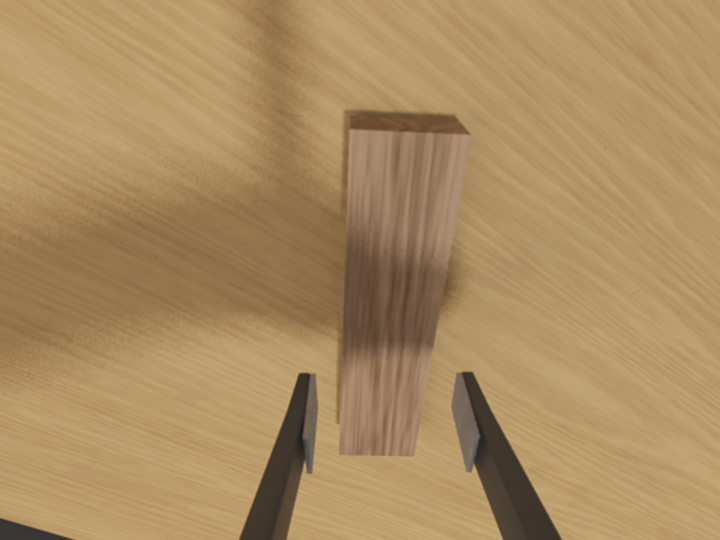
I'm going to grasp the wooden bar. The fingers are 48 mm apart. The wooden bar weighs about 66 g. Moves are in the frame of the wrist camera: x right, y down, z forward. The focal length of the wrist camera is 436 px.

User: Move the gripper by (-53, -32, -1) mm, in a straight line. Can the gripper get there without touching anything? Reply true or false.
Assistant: true

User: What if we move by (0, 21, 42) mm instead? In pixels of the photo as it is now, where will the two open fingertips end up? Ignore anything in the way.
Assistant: (326, 411) and (433, 410)

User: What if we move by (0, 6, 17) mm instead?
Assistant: (321, 394) and (444, 393)
